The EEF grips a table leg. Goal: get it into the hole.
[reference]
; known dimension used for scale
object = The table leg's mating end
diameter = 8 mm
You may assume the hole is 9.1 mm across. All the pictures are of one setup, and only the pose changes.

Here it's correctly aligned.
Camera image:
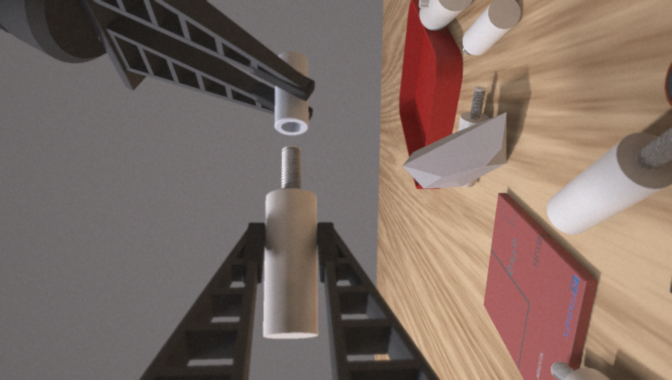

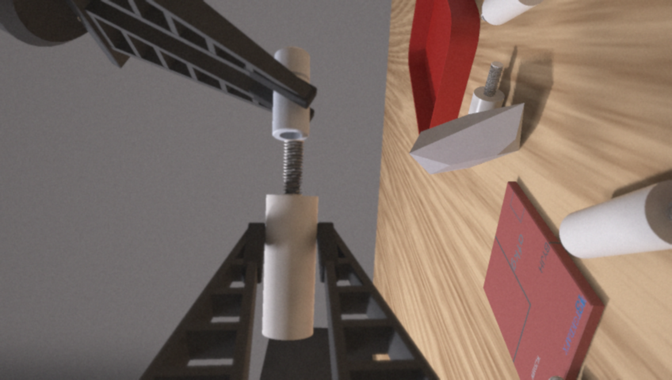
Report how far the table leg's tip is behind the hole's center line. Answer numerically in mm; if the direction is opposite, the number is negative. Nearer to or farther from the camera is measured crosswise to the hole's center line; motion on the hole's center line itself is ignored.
-0.1
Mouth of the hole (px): (290, 135)

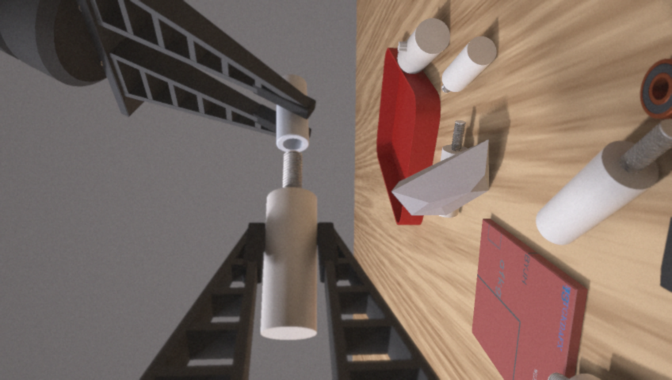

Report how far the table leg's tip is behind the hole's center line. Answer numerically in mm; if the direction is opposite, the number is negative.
-4.4
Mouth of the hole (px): (292, 144)

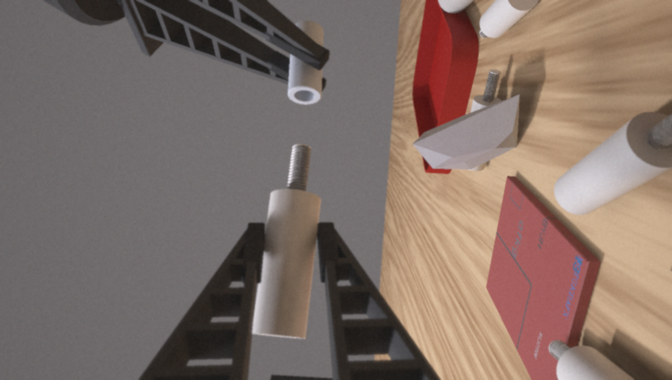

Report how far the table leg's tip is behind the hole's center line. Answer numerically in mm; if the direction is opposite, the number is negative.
0.4
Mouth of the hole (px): (304, 96)

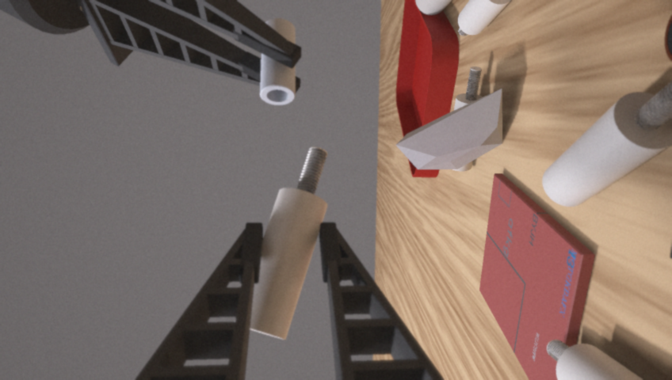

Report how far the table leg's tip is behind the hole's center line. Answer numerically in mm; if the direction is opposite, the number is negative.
8.6
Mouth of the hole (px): (277, 96)
